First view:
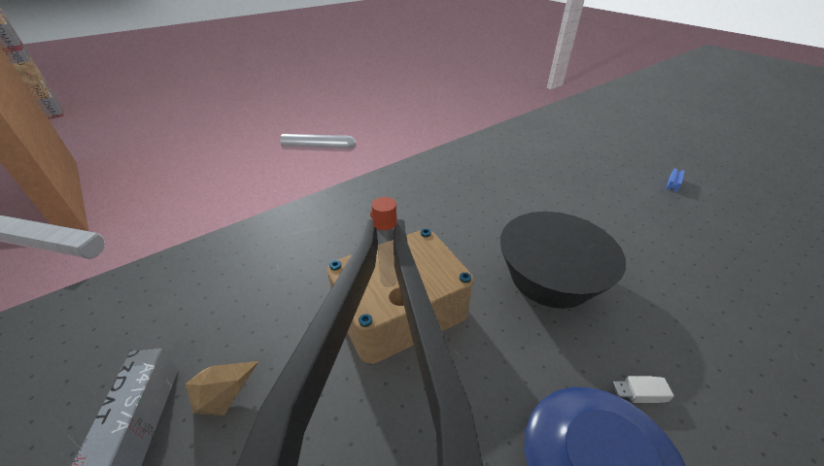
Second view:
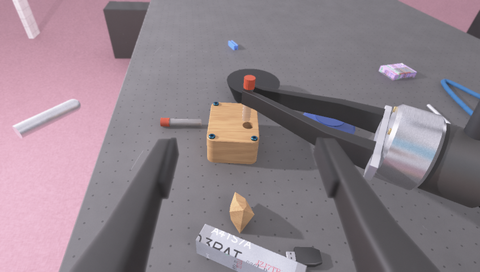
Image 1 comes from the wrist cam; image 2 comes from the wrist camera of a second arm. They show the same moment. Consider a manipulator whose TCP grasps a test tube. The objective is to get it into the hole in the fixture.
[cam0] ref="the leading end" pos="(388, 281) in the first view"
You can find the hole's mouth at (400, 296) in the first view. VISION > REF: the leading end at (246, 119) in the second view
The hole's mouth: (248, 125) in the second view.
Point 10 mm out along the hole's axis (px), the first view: (400, 283)
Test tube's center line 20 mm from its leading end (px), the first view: (386, 252)
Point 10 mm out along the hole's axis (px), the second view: (248, 117)
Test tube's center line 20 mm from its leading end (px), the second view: (247, 103)
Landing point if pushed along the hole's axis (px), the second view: (245, 128)
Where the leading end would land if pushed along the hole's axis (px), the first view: (389, 295)
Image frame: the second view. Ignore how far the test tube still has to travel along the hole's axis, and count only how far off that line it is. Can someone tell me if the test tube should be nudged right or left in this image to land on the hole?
It should be nudged right.
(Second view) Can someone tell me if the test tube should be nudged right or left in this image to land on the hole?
It should be nudged right.
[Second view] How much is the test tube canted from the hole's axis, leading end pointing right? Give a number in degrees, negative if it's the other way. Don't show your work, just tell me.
0
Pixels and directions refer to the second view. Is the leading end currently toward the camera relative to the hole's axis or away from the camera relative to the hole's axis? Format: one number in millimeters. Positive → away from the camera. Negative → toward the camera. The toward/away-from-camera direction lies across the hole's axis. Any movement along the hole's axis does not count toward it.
-5.1
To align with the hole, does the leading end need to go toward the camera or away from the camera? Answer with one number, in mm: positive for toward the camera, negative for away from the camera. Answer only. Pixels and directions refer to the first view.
+0.9
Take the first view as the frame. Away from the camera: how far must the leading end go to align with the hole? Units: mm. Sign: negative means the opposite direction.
-0.9
